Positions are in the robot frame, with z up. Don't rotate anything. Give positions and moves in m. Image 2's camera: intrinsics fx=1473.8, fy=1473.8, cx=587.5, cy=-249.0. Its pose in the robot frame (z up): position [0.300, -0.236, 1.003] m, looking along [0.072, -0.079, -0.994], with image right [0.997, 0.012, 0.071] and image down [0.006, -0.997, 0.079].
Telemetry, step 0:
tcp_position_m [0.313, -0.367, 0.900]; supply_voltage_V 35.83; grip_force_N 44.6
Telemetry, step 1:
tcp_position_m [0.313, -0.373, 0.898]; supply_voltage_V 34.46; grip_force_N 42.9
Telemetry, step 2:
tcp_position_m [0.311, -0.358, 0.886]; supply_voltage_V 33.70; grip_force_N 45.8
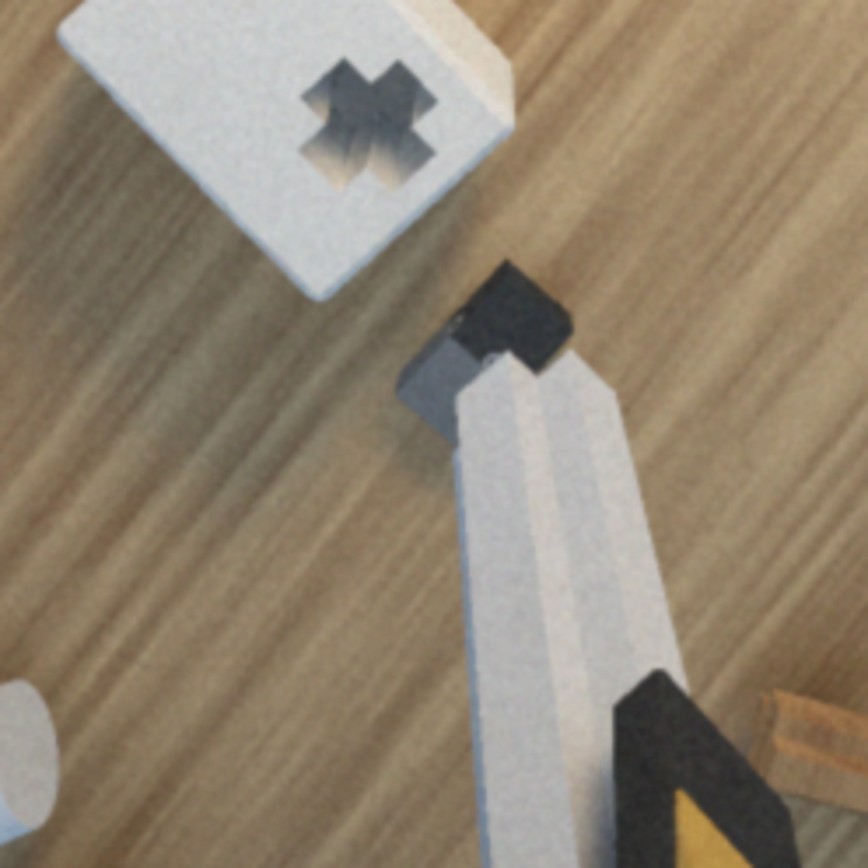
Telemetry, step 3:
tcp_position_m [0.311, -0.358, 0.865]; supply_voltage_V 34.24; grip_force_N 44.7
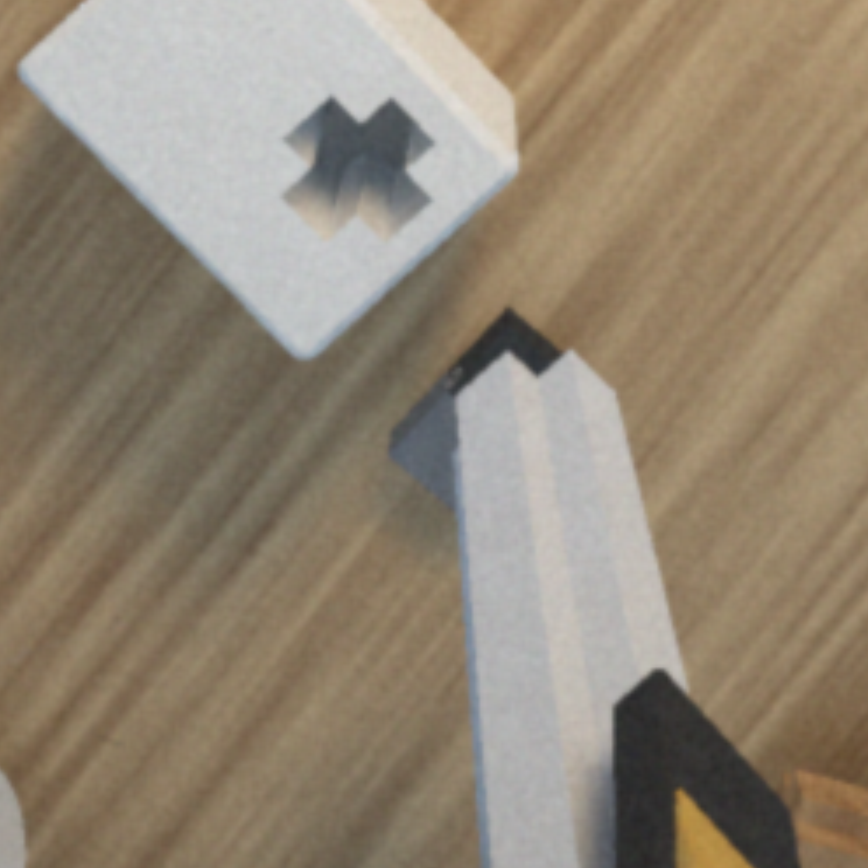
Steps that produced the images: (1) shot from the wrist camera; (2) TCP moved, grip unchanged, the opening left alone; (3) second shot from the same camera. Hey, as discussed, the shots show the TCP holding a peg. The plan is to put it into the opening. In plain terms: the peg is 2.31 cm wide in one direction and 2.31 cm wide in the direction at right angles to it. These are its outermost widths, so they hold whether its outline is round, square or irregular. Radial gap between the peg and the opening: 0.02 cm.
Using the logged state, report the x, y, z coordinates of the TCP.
[0.311, -0.358, 0.865]

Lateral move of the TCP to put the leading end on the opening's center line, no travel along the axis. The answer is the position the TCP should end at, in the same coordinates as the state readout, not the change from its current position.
[0.284, -0.326, 0.865]

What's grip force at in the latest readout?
44.7 N
